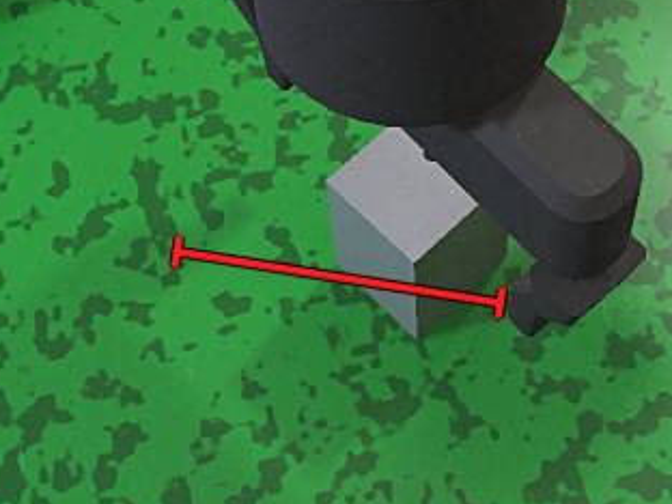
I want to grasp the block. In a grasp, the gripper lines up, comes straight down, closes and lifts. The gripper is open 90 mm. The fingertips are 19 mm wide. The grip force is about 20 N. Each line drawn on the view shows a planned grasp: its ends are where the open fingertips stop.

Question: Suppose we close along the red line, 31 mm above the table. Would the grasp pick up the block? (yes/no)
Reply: no
